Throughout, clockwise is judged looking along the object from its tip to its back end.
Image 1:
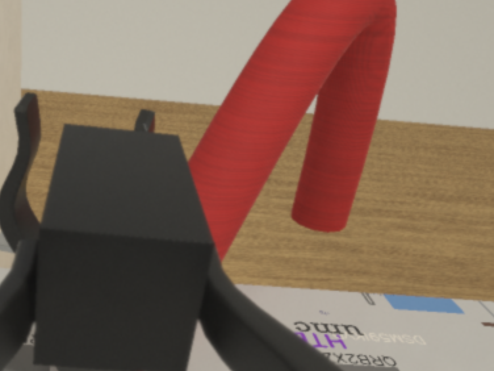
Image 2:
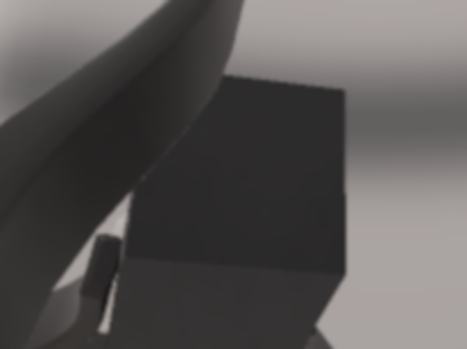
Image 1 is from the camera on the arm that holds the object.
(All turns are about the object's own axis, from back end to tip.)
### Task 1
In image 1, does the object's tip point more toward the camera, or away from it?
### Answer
Away
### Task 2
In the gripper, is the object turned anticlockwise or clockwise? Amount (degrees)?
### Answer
Anticlockwise, 6°
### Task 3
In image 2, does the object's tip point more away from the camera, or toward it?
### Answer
Toward
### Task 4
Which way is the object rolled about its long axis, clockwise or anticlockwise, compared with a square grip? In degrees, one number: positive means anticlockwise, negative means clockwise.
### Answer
6
